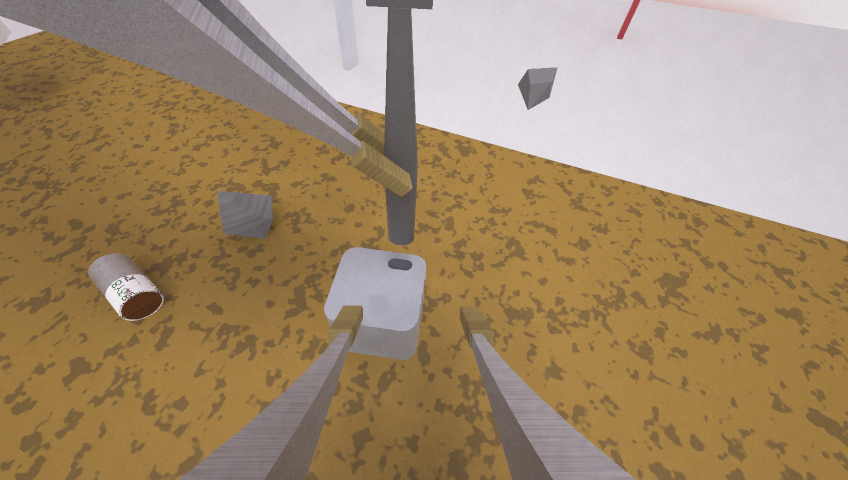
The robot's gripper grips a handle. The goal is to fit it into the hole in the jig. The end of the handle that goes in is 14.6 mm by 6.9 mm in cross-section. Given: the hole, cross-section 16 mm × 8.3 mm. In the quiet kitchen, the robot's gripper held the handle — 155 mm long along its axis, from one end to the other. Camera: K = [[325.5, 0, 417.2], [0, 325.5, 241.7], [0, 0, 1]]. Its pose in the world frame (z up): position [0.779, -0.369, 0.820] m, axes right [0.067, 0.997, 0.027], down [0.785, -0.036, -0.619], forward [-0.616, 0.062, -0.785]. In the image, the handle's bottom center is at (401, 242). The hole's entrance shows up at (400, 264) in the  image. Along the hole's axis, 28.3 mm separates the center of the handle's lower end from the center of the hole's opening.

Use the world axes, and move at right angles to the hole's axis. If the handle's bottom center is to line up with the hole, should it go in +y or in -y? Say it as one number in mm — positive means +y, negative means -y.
-1

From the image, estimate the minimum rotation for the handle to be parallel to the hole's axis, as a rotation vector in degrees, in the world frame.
[0, -4, 0]

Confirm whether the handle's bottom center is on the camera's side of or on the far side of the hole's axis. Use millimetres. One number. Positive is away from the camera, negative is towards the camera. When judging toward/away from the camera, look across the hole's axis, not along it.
-4

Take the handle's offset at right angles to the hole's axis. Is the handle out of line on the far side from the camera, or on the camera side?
On the camera side, 4 mm.

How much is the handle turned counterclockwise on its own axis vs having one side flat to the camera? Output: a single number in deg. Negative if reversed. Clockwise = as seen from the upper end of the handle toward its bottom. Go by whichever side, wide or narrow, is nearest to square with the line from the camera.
-3

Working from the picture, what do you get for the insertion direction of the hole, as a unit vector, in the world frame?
[0.00, 0.00, -1.00]

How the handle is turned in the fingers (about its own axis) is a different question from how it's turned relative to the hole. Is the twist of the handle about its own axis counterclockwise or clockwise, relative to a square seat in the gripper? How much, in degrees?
Clockwise, 12°

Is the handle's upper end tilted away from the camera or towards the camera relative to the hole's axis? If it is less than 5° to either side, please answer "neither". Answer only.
neither

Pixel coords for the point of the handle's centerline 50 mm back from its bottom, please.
(400, 179)

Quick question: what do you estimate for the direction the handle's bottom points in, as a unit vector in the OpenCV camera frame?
[-0.04, 0.57, 0.82]

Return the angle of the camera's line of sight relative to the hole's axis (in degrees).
34°

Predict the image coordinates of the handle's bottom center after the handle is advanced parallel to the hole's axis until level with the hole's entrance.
(401, 269)

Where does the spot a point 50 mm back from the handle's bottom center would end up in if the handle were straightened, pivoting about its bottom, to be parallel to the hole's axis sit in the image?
(399, 174)
